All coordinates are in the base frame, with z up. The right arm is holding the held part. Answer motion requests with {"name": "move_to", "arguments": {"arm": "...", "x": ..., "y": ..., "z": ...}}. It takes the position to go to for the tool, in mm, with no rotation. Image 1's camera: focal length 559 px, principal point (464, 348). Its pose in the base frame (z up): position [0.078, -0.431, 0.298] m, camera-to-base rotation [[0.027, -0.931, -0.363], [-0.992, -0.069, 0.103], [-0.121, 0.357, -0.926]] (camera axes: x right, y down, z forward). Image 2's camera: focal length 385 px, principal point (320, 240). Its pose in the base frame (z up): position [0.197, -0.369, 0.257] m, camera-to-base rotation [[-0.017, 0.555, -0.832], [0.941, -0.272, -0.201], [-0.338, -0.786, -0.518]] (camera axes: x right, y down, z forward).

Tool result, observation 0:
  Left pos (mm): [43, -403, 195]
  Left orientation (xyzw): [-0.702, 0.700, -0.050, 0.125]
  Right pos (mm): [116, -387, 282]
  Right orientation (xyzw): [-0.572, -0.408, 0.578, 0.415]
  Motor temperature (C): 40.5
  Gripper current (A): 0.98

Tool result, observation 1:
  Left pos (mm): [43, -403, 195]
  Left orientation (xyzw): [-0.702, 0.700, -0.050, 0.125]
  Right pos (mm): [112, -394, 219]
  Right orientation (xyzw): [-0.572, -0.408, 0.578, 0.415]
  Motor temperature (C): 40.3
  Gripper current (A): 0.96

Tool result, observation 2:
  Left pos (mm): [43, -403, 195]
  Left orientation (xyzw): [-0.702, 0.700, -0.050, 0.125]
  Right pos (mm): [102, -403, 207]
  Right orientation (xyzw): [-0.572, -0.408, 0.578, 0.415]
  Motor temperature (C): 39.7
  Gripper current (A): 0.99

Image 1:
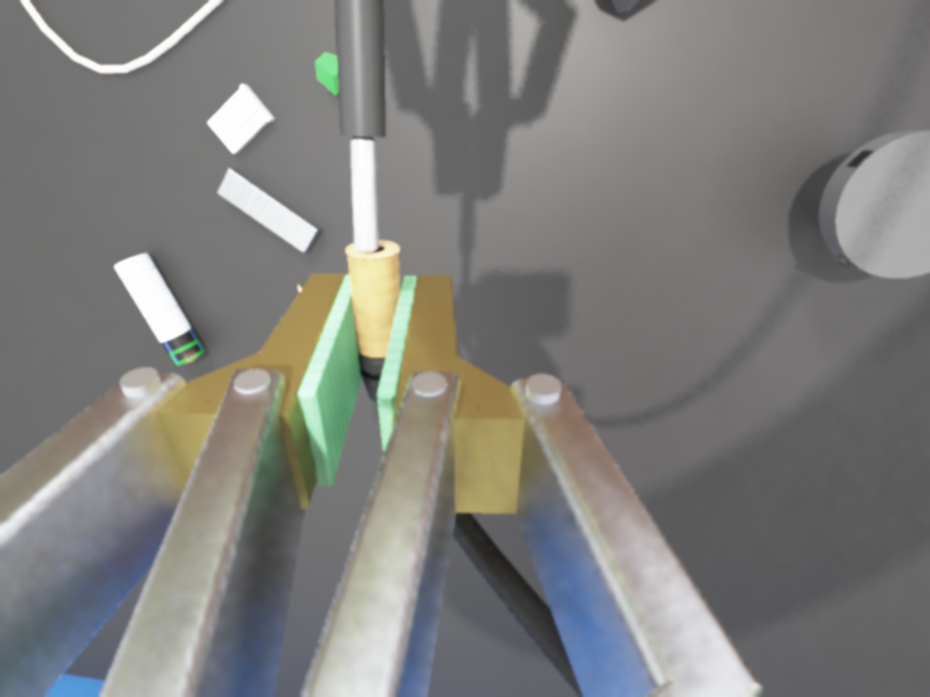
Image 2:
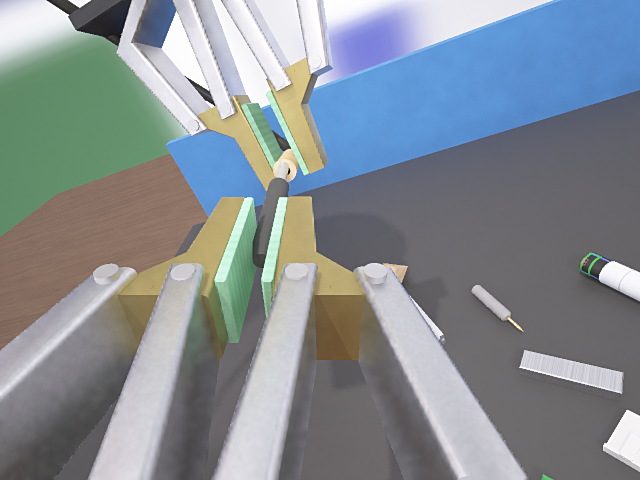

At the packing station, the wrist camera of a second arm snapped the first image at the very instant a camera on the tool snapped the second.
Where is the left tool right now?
[43, -403, 195]
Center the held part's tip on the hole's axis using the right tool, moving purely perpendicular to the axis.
{"name": "move_to", "arguments": {"arm": "right", "x": 102, "y": -403, "z": 205}}
